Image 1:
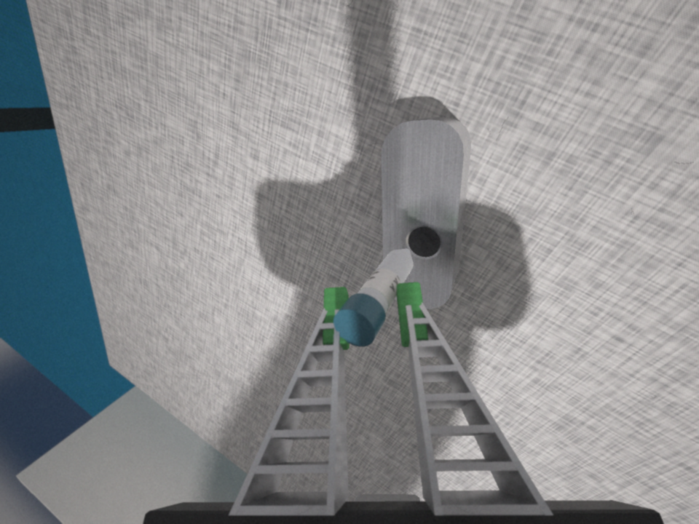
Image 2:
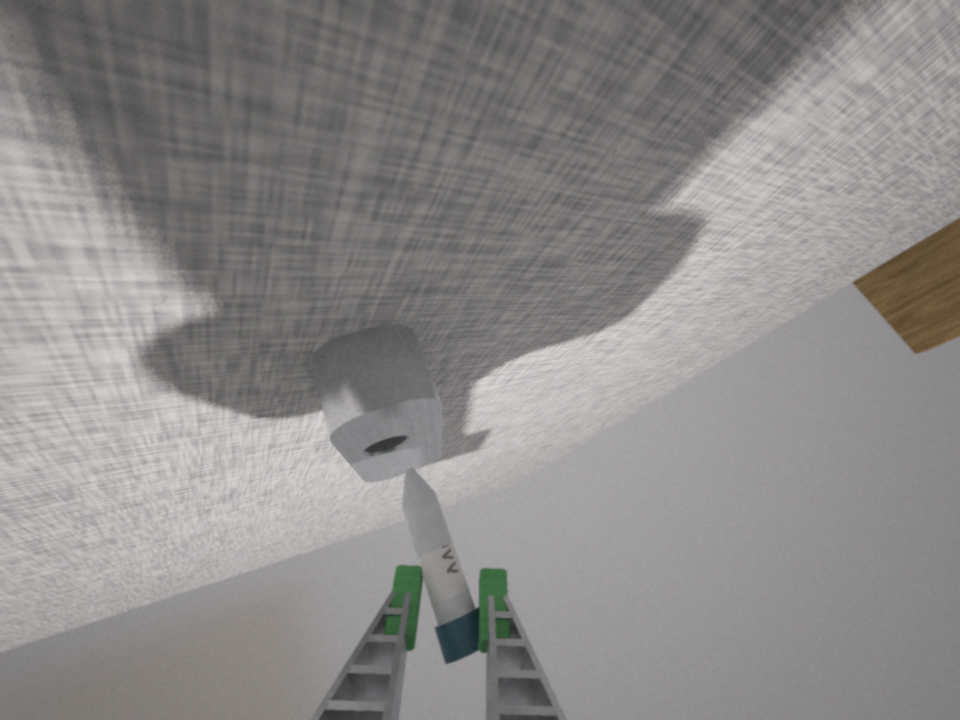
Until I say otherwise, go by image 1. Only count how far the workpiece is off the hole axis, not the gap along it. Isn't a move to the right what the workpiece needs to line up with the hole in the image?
Yes
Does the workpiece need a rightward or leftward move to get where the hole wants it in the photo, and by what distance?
Rightward, 4.3 mm
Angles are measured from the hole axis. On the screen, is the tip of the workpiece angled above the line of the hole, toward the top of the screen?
Yes
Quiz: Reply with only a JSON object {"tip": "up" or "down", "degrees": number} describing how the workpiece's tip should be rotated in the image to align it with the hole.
{"tip": "down", "degrees": 2.5}
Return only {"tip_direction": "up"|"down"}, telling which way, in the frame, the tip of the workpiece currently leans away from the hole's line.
{"tip_direction": "up"}
